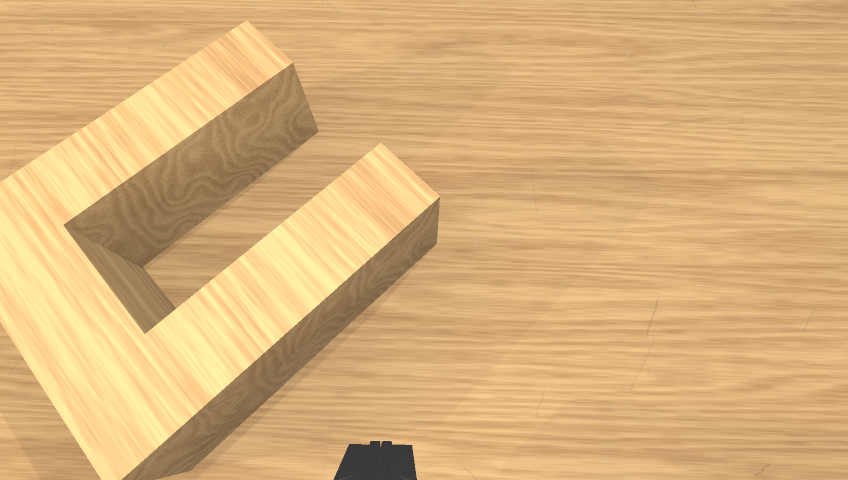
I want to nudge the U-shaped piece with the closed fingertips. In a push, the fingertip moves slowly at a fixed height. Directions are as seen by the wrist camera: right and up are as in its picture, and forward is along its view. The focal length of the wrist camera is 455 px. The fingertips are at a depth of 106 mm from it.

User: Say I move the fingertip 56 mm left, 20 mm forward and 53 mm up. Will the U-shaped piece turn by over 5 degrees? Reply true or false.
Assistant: false
